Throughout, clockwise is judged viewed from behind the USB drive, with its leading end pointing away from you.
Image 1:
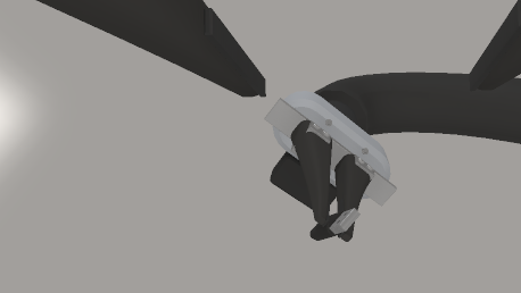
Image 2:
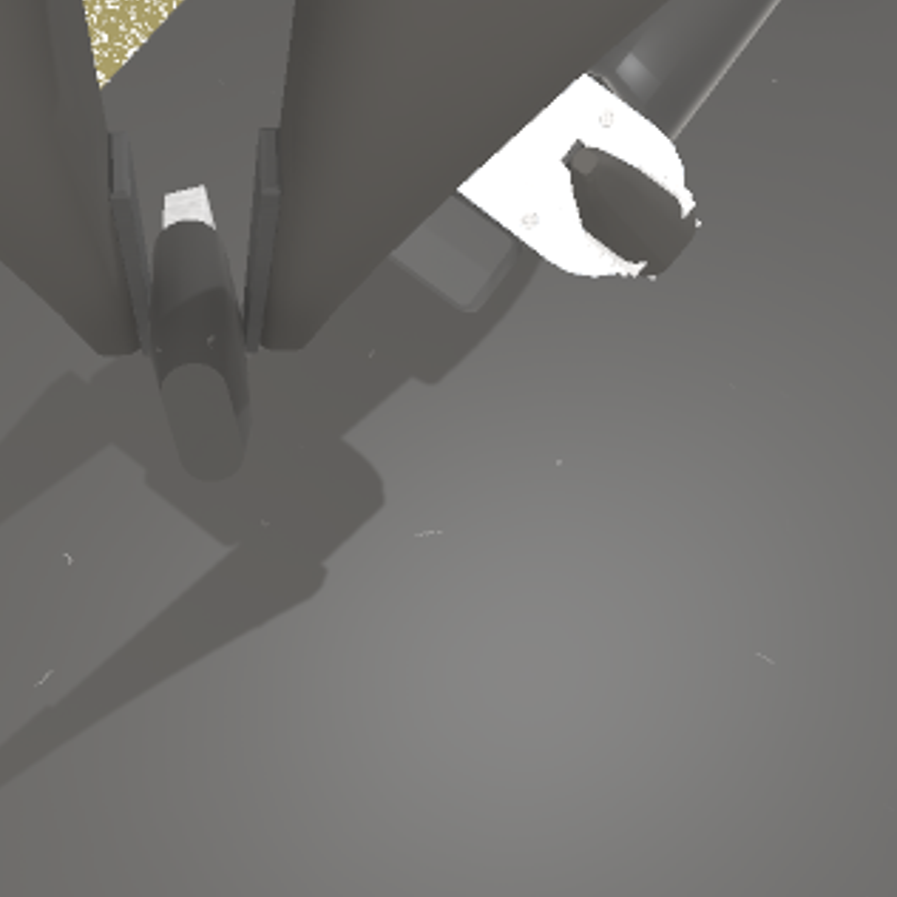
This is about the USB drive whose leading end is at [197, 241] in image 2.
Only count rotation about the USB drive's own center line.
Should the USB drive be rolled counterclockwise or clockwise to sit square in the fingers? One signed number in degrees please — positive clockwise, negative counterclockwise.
12
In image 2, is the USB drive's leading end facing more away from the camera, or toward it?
Away
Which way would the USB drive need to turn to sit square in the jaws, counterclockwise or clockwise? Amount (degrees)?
Clockwise, 12°
